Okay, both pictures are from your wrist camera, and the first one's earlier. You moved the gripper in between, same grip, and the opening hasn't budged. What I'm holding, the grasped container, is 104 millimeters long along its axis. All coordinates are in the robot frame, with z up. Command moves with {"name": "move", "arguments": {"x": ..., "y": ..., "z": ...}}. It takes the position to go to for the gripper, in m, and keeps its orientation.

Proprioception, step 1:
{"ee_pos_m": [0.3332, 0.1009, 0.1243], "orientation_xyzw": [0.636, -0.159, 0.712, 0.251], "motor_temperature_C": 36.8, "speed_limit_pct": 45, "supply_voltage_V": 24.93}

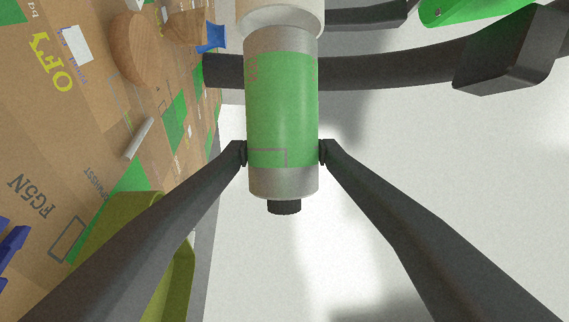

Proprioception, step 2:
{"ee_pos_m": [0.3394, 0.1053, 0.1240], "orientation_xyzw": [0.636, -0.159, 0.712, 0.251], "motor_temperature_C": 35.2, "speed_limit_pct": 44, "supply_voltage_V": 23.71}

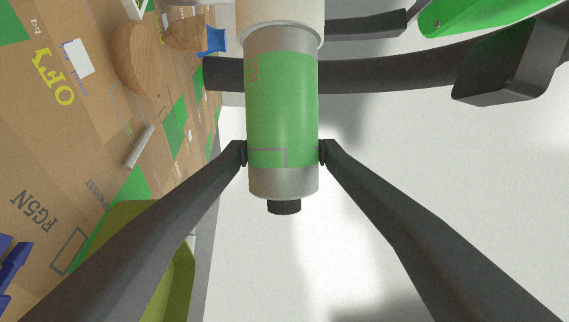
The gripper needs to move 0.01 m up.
{"name": "move", "arguments": {"x": 0.3394, "y": 0.1053, "z": 0.1340}}
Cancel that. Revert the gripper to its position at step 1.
{"name": "move", "arguments": {"x": 0.3332, "y": 0.1009, "z": 0.1243}}
